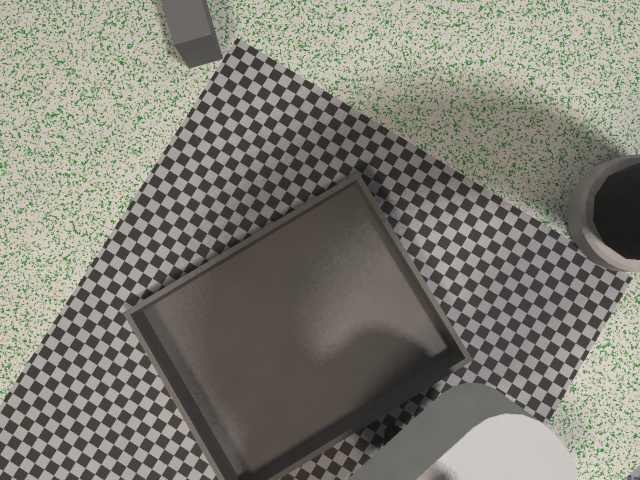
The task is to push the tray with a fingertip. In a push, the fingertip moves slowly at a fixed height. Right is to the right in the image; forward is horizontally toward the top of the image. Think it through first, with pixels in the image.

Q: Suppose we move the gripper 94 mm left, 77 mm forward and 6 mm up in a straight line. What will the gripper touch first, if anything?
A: Path of the gripper's tip: [393, 432] to [271, 332]
Height above the table: 6 mm to 12 mm
After 16 mm, a finger hits the tray at [383, 414].
Answer: The tray
